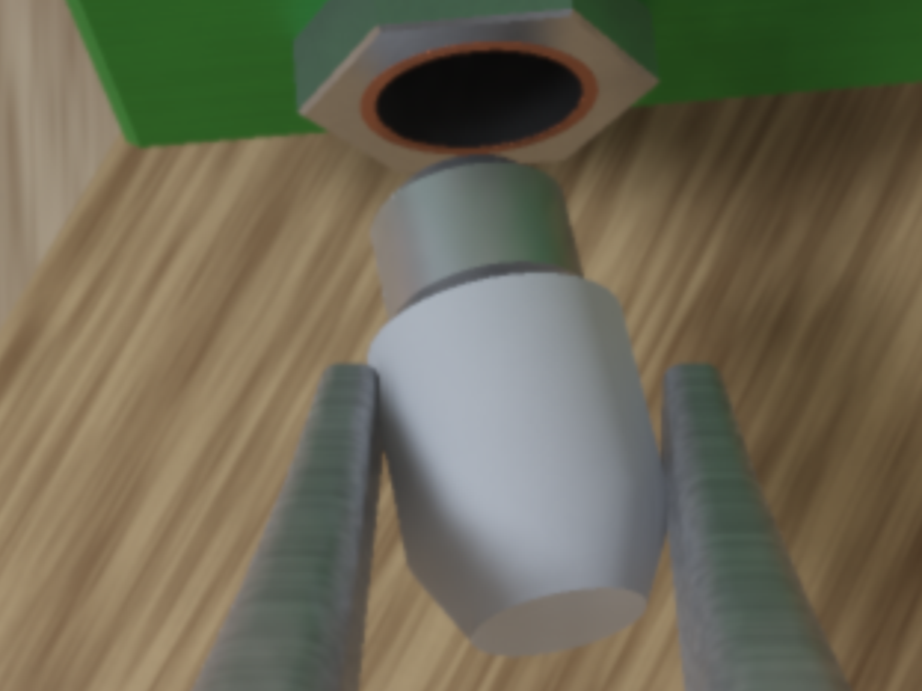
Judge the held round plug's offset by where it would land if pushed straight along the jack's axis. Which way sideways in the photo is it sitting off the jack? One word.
left
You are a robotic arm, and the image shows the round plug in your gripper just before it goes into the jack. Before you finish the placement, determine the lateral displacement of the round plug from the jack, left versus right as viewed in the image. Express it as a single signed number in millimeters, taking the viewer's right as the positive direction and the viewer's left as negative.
-2 mm
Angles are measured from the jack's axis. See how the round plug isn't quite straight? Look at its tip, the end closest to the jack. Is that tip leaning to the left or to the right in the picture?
Left
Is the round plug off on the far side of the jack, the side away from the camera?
Yes
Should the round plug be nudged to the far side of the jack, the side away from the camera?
No
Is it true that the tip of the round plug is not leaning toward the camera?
Yes
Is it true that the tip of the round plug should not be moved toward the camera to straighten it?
No
